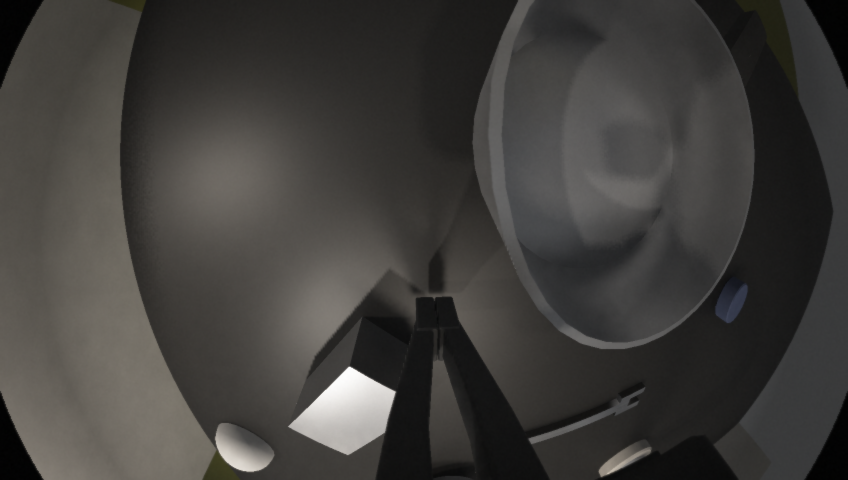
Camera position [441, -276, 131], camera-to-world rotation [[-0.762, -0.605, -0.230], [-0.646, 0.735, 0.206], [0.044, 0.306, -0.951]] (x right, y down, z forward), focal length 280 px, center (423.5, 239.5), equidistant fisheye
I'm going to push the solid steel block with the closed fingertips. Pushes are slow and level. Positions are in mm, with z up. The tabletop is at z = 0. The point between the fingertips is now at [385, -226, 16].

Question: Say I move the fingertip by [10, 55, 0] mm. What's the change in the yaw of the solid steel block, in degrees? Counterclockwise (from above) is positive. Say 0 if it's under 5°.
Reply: 16
